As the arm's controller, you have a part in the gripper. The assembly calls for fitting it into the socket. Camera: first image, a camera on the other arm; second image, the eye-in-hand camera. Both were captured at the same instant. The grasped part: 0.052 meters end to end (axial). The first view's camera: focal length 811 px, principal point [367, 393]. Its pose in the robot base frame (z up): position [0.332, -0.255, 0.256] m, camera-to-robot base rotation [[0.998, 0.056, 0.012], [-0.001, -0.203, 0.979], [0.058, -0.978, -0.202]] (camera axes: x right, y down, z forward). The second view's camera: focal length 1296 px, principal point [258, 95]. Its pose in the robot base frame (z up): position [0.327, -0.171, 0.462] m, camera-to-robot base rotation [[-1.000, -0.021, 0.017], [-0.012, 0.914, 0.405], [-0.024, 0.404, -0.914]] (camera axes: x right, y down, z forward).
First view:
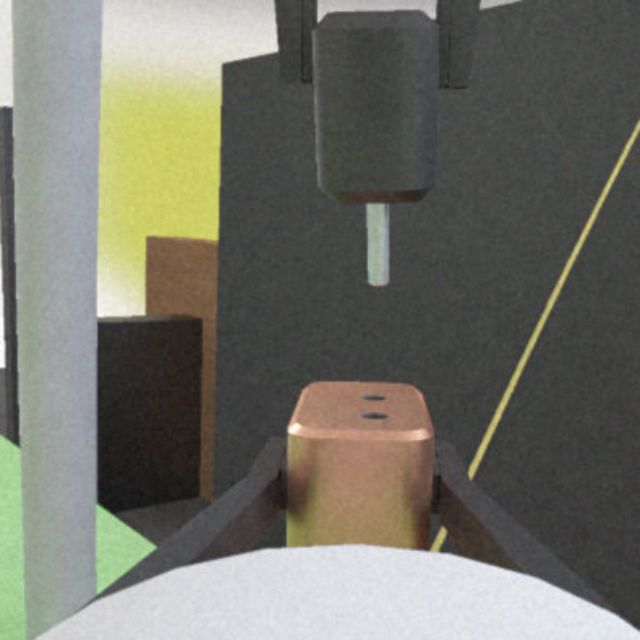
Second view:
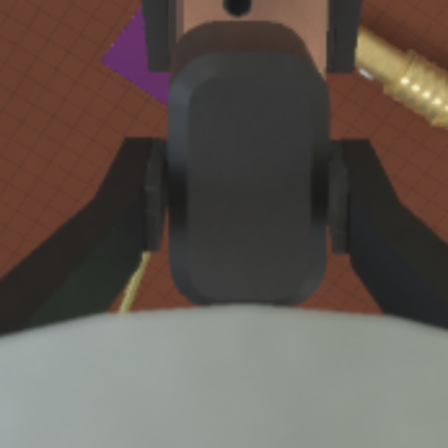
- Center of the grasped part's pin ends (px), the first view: [378, 272]
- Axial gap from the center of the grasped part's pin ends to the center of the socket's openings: 30.5 mm

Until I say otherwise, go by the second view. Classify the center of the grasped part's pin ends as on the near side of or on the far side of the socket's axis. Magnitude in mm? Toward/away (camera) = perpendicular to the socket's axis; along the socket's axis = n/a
0.0 mm

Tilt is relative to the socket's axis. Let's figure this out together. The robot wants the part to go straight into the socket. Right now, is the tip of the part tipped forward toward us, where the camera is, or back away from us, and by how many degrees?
Back away from us, 12 degrees.

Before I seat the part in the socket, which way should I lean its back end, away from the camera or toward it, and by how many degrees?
Away from the camera, by 12 degrees.
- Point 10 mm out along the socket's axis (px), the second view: [237, 66]
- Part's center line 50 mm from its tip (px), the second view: [248, 186]
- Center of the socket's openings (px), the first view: [374, 406]

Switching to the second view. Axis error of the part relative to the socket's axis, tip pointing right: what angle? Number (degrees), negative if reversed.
-2

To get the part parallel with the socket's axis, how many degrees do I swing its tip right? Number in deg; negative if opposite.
2
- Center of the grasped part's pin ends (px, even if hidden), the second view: [236, 108]
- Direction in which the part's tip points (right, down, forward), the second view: [-0.05, -0.22, 0.98]
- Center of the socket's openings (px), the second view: [237, 47]
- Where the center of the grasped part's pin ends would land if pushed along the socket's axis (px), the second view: [238, 47]
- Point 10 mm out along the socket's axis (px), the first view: [375, 363]
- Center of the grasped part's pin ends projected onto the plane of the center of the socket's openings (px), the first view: [374, 406]
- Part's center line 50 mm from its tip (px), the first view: [374, 25]
